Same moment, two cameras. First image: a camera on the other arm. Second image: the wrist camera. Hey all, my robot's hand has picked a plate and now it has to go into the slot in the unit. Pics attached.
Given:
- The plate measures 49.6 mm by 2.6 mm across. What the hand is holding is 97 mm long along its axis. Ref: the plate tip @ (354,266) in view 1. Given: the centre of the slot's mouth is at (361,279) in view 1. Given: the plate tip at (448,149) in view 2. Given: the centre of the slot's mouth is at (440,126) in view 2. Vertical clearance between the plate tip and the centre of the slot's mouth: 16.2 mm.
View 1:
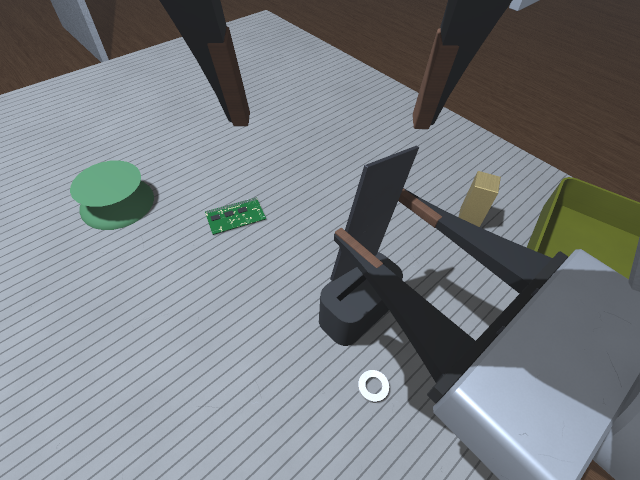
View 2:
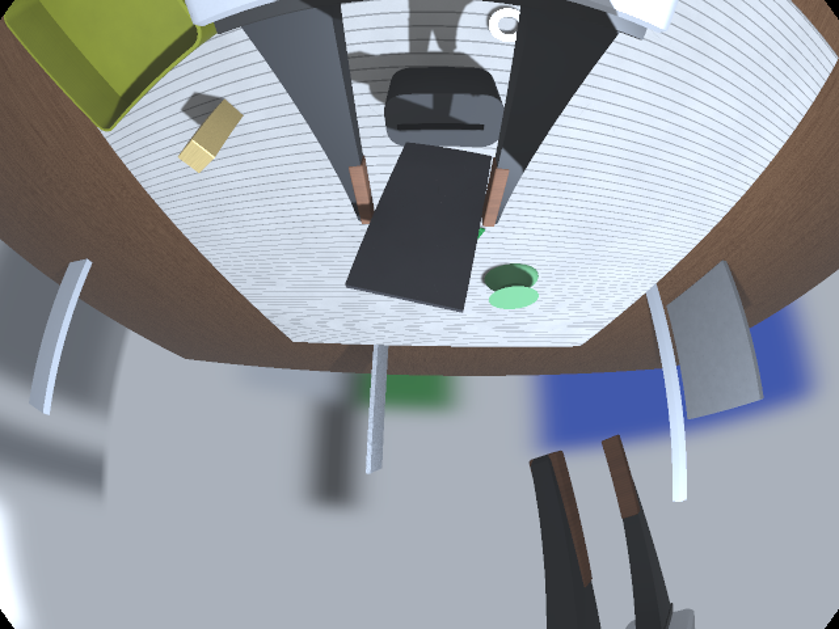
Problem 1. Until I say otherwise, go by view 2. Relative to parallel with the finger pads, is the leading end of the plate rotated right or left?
right

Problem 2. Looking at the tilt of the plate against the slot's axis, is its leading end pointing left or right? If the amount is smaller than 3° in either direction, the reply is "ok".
right

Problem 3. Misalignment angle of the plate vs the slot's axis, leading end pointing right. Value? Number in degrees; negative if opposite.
12

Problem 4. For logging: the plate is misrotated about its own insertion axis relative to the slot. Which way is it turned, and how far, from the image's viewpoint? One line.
clockwise 2 degrees

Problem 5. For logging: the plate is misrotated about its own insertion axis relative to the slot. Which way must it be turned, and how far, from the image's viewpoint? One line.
counterclockwise 2 degrees

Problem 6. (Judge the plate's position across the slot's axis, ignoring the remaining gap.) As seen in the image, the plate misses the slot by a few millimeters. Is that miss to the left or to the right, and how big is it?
To the right, 4 mm

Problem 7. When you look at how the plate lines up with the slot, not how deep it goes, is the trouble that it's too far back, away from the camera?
Yes

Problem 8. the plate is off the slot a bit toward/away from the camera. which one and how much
away, 6 mm
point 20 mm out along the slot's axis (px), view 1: (364,265)
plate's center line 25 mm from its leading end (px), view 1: (362,243)
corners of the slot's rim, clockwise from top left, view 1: (336,297), (380,260), (384,263), (340,301)
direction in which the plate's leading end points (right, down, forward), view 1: [-0.18, 0.72, 0.67]
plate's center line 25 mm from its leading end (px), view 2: (439,177)
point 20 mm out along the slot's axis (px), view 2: (441,145)
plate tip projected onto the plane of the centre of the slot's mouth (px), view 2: (447,134)
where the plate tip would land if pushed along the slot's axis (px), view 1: (352,278)
